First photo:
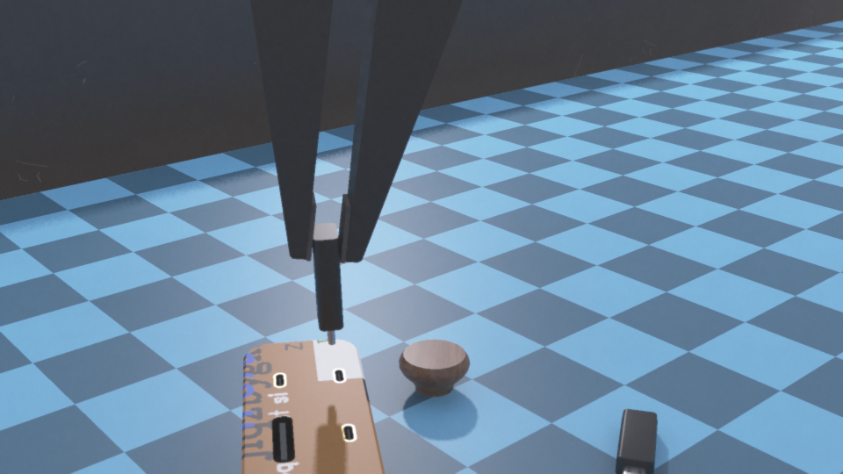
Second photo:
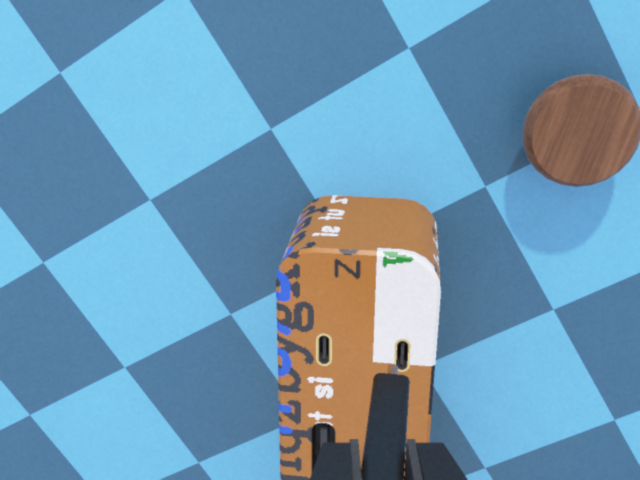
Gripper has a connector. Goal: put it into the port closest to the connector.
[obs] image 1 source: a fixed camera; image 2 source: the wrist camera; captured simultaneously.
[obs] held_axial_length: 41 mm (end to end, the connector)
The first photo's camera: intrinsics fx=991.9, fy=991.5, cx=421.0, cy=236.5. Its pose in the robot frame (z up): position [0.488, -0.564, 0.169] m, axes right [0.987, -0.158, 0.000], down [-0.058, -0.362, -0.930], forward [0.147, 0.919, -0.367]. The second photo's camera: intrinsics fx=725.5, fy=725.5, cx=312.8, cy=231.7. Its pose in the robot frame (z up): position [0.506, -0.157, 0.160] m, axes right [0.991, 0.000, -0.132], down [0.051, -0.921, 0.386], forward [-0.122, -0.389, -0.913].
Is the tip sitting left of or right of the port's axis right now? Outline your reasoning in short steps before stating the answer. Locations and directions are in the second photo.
Tip at (392, 377), port at (402, 355)
Gap along the axis ≈ 13.3 mm
Pushed straight in, it lands at (394, 348)
Its miss has a component of 8.3 px left
Scale that way ≈ 3.88 px/mm
Offset = 8.3 / 3.88 = 2.1 mm
Answer: left
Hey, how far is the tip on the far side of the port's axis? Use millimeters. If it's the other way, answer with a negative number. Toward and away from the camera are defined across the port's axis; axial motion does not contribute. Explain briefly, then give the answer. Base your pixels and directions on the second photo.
The second photo: tip at (392, 377), port at (402, 355)
The first photo: tip at (331, 339), port at (339, 375)
Let g be the gap along the axis, d the offset away from the second photo's camera, and s the offset to the right in the second photo
s ≈ -2.1 mm
In the second photo it looks 5.3 mm out along the axis: 0.53 g + 0.85 d + 0.01 s = 5.3
In the first photo it looks 12.5 mm out along the axis: 0.87 g - 0.49 d + 0.03 s = 12.5
Solving: g = 13.3 mm, d = -2.0 mm
Answer: -2.0
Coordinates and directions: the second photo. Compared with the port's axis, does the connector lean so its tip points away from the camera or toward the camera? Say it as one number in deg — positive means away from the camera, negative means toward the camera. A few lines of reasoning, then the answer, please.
Tip at (392, 377)
30 mm back along its center line: (383, 466)
If it were straight, that would be at (387, 460)
The difference has a component of 6.6 px away from the camera
At about 3.89 px/mm, that's 6.6 / 3.89 = 1.7 mm
Its back end leans asin(1.7 / 30) = 3° that way, so its tip points toward the camera
Answer: -3
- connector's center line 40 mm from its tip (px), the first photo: (324, 234)
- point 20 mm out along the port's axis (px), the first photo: (337, 324)
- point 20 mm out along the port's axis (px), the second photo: (400, 401)
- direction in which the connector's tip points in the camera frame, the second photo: [0.16, -0.44, 0.89]
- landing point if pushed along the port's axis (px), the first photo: (332, 373)
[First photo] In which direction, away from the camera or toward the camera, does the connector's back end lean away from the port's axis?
toward
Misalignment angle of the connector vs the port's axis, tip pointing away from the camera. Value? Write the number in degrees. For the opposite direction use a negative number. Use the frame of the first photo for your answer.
+3
